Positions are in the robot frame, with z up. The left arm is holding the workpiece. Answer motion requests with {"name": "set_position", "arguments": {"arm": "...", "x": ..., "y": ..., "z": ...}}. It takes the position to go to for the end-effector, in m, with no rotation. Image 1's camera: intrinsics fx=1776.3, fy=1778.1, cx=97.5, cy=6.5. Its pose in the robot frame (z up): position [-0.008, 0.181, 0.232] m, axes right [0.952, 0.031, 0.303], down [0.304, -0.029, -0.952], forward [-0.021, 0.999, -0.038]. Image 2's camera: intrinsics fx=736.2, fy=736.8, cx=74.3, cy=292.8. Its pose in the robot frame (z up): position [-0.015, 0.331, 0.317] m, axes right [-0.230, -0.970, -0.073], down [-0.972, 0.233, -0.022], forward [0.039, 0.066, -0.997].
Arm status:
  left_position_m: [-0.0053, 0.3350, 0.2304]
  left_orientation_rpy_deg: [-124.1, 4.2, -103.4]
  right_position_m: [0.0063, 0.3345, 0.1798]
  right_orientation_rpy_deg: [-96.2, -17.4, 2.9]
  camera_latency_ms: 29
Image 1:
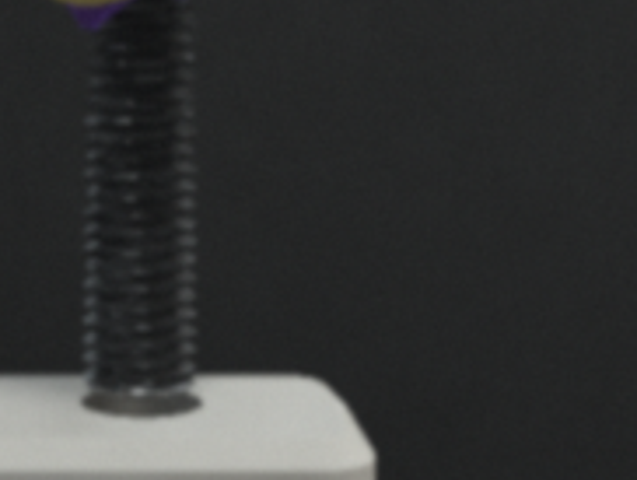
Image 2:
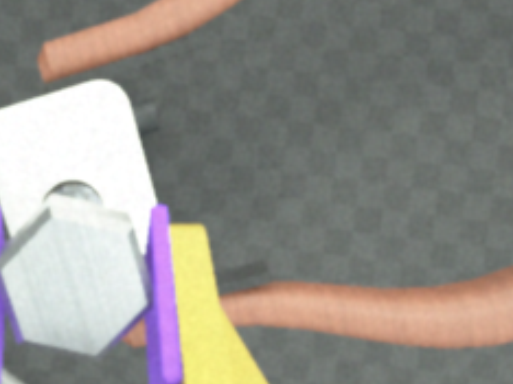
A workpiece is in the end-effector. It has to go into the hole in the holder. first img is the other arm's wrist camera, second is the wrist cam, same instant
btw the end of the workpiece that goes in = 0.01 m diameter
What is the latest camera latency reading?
29 ms
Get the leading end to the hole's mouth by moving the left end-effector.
{"name": "set_position", "arguments": {"arm": "left", "x": -0.0047, "y": 0.3353, "z": 0.2290}}
